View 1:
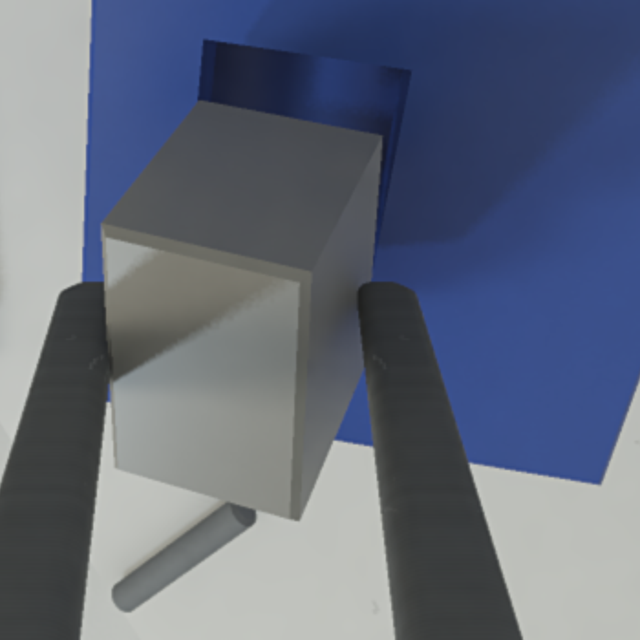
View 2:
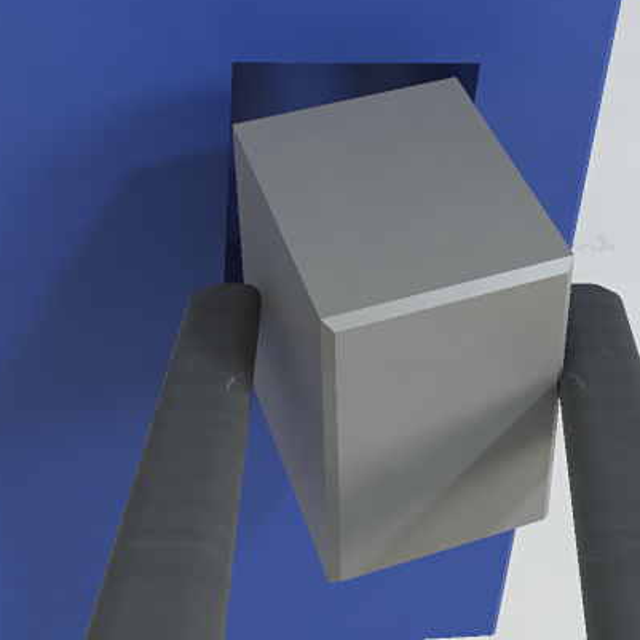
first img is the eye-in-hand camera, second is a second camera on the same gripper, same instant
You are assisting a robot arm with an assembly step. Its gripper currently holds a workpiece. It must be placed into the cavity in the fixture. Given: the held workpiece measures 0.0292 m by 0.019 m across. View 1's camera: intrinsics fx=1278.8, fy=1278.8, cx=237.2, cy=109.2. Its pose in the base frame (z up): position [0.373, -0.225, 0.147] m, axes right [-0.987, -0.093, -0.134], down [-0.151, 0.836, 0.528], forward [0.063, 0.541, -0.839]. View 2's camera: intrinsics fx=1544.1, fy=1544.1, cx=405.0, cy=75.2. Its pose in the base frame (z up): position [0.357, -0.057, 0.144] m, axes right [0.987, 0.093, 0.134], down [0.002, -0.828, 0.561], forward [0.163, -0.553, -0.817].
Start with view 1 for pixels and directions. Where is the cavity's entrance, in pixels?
(289, 180)
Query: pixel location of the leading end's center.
(287, 233)
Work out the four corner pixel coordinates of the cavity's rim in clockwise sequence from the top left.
(203, 38), (412, 70), (365, 306), (181, 276)
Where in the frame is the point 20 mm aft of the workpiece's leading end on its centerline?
(218, 353)
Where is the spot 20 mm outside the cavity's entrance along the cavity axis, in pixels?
(267, 301)
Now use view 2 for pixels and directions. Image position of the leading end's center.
(345, 229)
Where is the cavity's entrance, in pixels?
(344, 207)
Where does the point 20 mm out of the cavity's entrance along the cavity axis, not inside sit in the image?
(370, 363)
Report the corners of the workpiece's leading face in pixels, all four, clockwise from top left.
(239, 124), (443, 81), (436, 318), (256, 365)
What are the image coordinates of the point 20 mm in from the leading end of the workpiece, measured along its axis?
(428, 393)
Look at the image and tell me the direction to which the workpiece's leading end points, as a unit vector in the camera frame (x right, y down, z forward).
[-0.35, -0.56, 0.75]
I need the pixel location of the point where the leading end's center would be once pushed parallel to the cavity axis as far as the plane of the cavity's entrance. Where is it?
(339, 185)
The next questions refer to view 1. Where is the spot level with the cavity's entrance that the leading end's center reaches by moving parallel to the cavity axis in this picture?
(292, 199)
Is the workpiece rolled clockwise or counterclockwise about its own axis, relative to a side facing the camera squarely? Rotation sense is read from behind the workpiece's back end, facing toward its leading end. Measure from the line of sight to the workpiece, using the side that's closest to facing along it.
Counterclockwise
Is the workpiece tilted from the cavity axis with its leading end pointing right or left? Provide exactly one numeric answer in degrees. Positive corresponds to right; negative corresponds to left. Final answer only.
13
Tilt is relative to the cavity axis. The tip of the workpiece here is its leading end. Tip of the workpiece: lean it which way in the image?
Left
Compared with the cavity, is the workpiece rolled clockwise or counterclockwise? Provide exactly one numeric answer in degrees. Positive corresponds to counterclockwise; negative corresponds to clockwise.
5
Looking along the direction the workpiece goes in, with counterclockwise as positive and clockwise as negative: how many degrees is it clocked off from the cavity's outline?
5°
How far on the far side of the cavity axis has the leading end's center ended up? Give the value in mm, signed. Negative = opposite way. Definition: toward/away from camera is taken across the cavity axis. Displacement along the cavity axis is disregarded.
2.5
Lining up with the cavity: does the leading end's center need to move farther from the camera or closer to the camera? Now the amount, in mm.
Closer, 2.5 mm
